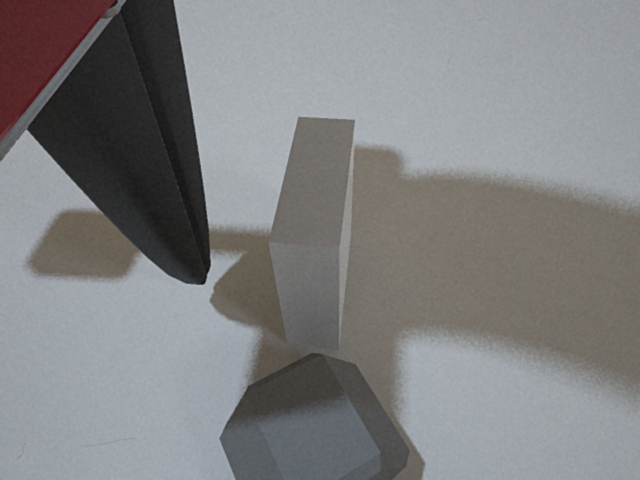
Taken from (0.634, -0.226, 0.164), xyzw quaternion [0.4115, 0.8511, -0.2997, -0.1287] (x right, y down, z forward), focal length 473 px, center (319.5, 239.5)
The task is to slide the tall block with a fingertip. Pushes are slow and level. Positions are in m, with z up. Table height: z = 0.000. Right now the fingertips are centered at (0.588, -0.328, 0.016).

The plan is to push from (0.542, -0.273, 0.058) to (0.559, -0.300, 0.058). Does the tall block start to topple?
Yes
